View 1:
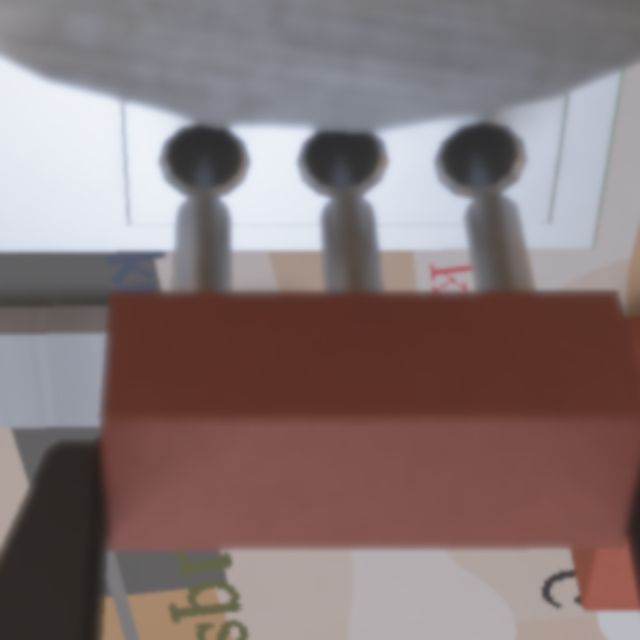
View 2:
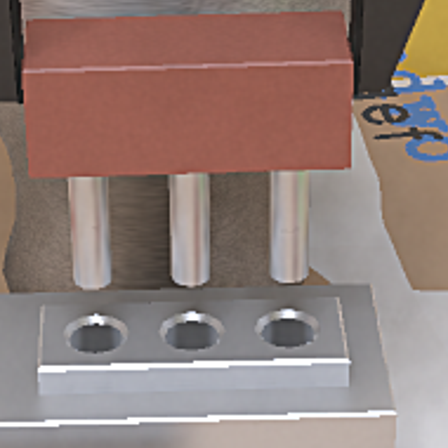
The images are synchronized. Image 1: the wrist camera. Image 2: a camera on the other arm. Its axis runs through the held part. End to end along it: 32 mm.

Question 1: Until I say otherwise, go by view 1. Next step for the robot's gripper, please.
It's lined up and straight, so guide it straight in.

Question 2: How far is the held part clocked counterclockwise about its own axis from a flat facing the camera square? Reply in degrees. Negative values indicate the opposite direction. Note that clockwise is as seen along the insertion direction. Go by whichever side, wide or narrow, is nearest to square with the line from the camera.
-6

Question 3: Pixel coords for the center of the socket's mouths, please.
x=342, y=161

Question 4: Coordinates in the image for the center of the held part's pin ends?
x=347, y=216

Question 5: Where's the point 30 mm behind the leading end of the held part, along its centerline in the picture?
x=369, y=465

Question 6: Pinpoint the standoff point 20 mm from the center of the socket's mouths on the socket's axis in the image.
x=356, y=304

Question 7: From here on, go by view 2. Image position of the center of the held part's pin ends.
x=190, y=275

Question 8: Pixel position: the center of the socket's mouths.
x=192, y=331

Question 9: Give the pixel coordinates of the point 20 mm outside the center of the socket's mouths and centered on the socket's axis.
x=189, y=194

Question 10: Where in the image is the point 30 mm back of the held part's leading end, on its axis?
x=186, y=56

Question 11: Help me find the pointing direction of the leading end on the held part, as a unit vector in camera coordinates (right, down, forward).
[0.02, 0.83, 0.56]

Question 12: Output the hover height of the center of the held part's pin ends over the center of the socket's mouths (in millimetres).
8 mm

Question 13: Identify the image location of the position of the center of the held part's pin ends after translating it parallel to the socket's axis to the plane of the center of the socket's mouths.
x=191, y=330

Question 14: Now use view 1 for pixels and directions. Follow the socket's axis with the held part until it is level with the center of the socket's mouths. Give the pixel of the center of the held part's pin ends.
x=342, y=161
